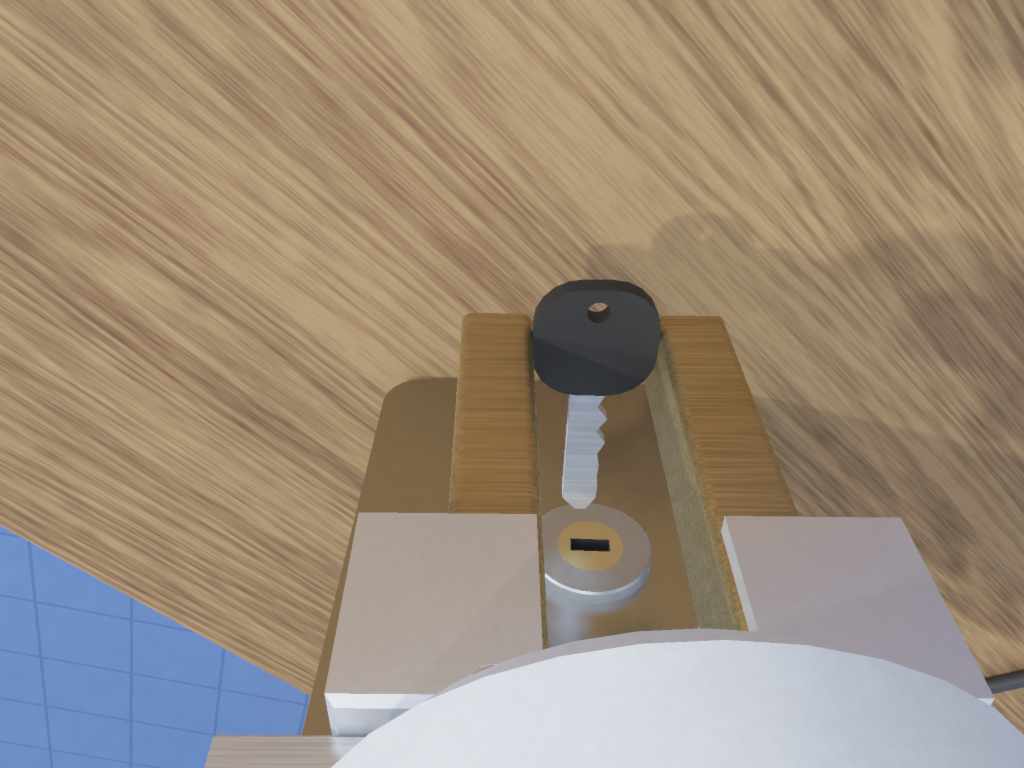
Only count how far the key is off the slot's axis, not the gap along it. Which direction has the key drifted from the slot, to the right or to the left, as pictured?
It has drifted to the left.

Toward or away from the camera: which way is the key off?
Away from the camera
